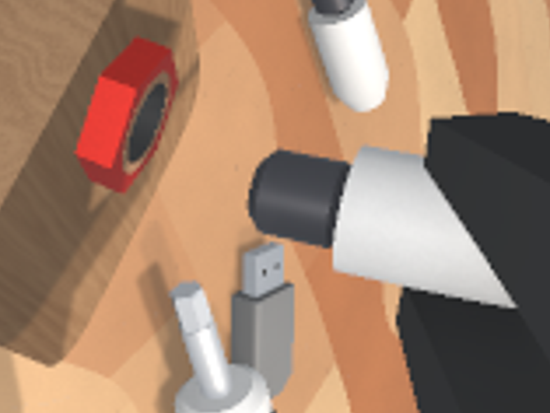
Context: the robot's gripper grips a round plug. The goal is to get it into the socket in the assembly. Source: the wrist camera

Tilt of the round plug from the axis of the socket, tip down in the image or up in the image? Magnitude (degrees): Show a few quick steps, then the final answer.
Tip at [258, 188]
20 mm back along its center line: [393, 216]
If it were straight, that would be at [388, 235]
The difference has a component of 19.8 px up in the image
At about 7.26 px/mm, that's 19.8 / 7.26 = 2.7 mm
Its rear end leans asin(2.7 / 20) = 8° that way, so its tip points down in the image
So: 8 degrees down
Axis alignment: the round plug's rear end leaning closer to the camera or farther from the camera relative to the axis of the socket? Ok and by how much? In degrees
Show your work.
If it were straight, the round plug would be seen about 84° from end-on
It's seen about 73° from end-on
Its rear end leans 84 - 73 = 11° closer to the camera, so its tip points farther from the camera
So: 11 degrees closer
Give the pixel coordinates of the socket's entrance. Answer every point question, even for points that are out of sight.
[147, 123]
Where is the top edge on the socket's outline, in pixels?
[163, 82]
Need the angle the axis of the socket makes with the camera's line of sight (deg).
74
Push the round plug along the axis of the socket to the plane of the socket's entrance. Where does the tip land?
[140, 143]
